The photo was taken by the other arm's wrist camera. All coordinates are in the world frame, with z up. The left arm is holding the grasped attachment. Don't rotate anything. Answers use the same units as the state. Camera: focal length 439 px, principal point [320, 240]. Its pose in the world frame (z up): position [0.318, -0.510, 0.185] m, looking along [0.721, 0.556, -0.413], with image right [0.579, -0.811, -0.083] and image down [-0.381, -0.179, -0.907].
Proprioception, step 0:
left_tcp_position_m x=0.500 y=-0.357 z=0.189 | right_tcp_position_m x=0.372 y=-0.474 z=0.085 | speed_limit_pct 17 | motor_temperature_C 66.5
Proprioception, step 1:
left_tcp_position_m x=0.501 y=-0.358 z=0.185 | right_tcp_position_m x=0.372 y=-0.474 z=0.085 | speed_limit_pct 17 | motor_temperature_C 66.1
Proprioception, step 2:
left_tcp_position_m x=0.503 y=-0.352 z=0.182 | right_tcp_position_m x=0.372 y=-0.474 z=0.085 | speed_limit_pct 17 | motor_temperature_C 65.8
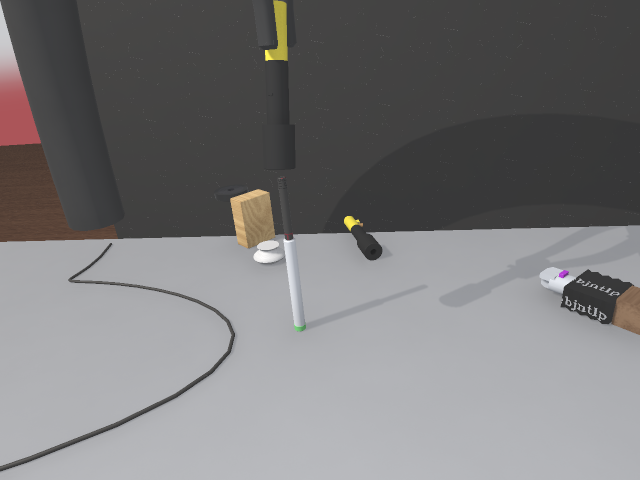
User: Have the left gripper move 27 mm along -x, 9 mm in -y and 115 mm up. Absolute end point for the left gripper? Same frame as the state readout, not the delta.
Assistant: x=0.476 y=-0.361 z=0.297
